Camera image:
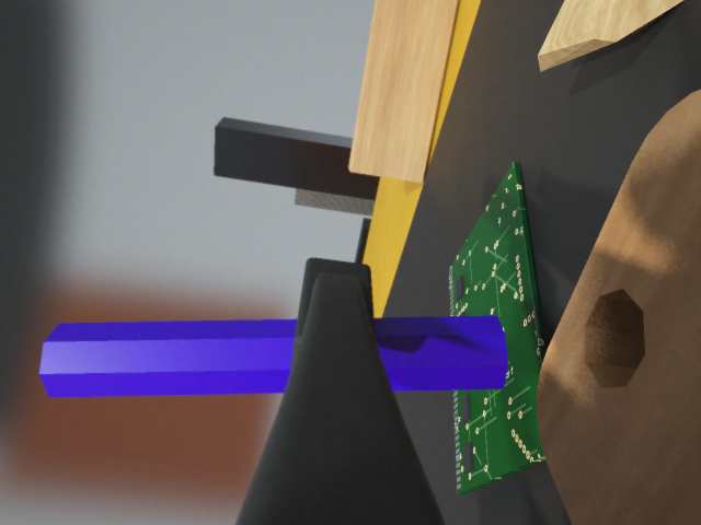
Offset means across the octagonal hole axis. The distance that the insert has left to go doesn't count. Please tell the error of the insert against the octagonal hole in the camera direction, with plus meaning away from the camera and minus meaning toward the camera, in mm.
+13.7 mm
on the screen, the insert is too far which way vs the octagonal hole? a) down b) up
a
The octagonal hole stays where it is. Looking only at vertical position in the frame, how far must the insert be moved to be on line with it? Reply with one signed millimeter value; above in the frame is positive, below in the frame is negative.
+3.6 mm
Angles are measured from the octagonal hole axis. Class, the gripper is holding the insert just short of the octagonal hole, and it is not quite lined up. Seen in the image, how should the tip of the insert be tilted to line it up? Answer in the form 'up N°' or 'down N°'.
down 9°
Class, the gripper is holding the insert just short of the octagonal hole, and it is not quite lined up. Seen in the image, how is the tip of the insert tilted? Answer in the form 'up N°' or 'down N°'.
up 9°
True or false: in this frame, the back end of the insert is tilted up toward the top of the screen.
False
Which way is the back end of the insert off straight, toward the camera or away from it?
Away from the camera, by 5°.
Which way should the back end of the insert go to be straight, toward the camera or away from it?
Toward the camera, by 5°.
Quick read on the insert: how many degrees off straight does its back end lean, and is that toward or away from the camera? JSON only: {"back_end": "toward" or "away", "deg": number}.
{"back_end": "away", "deg": 5}
